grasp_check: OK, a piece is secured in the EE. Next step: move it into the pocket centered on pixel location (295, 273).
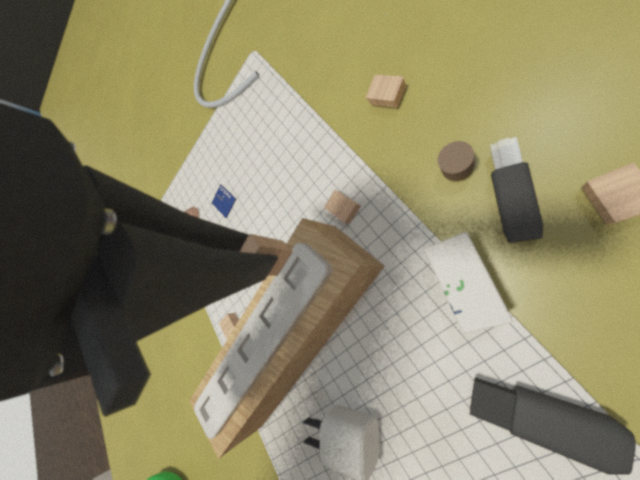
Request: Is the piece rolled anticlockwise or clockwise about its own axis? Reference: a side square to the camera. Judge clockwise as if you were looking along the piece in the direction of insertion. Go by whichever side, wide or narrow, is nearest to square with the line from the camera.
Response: Clockwise
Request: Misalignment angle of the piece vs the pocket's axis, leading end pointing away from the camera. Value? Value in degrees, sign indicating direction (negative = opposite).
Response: -6.0
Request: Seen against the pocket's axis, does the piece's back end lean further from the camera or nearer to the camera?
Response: Further
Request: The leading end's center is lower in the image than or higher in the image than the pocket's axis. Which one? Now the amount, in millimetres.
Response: 8.5 mm higher
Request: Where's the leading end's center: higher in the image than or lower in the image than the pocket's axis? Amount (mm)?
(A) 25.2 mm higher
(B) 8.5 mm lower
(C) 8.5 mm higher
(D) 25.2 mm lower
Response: C
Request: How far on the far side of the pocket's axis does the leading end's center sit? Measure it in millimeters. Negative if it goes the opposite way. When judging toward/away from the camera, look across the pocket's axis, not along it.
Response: -7.9
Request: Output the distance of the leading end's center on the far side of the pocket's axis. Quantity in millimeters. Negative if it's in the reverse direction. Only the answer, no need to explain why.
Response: -7.9
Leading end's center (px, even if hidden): (281, 258)
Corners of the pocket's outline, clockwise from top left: (297, 256), (309, 268), (294, 291), (282, 278)
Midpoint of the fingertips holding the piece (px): (262, 258)
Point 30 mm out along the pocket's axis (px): (260, 275)
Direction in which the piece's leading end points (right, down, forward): [0.62, 0.14, 0.77]
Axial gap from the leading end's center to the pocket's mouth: 23.2 mm
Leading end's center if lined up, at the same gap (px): (269, 274)
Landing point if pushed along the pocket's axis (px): (306, 259)
